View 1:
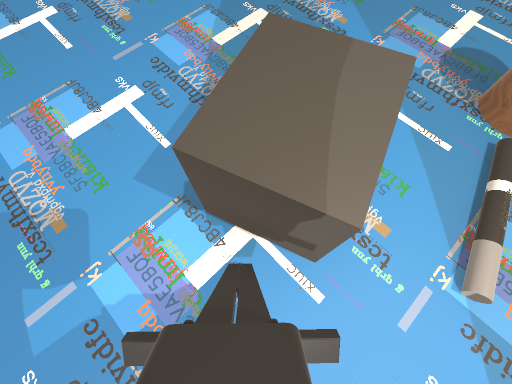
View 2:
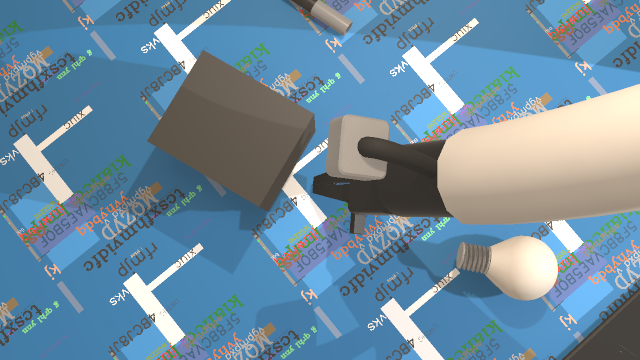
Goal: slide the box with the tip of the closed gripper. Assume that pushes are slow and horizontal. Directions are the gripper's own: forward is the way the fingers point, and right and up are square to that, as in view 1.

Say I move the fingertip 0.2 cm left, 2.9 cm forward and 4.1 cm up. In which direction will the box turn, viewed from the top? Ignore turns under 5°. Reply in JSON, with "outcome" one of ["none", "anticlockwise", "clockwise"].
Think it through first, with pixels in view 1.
The push goes from [240, 267] to [238, 200].
In view 1, it goes mostly up.
The center of mass is at [293, 147]. Projected to the push's height, it's at [287, 172].
The push's line passes left of the center of mass.
Pushing up, left of the center of mass, turns it clockwise.
Answer: {"outcome": "clockwise"}
